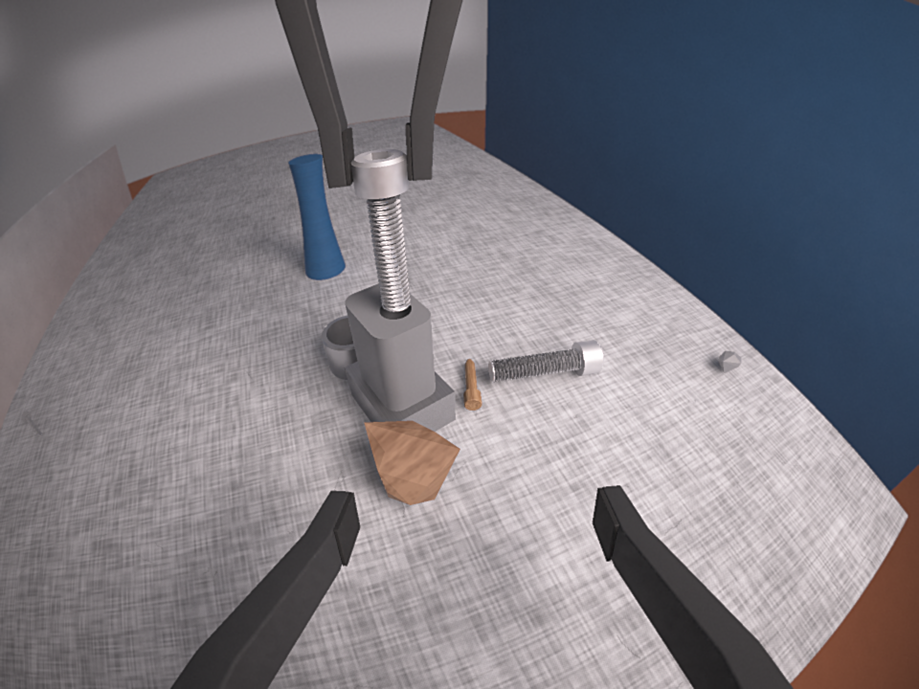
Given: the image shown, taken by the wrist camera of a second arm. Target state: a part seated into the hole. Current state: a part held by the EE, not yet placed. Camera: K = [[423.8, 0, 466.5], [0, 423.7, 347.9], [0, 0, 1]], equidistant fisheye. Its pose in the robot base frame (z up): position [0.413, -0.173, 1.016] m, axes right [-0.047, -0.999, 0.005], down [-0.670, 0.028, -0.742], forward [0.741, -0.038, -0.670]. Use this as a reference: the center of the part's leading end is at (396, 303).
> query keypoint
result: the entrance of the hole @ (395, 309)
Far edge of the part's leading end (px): (395, 296)
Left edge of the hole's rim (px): (379, 311)
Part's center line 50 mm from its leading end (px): (385, 218)
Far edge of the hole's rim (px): (394, 300)
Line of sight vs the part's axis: 54.7 deg
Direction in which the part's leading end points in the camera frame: [0.01, 0.74, 0.67]
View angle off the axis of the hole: 53.8 deg
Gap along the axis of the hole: 3.0 mm
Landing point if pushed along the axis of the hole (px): (397, 308)
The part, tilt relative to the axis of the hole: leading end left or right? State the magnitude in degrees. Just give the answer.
Right, 0.9 deg
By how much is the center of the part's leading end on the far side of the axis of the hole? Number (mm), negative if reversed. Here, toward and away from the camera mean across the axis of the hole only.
+1.1
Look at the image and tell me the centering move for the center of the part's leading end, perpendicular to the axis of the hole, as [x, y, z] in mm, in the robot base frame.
[-1.2, 0.7, 0.0]
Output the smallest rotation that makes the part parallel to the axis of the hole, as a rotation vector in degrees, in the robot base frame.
[1, 0, 0]
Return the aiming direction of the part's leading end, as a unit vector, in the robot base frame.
[0.00, -0.02, -1.00]
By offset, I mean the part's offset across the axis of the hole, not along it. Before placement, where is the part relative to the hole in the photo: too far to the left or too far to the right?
It's too far to the right.
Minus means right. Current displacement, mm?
-0.9 mm
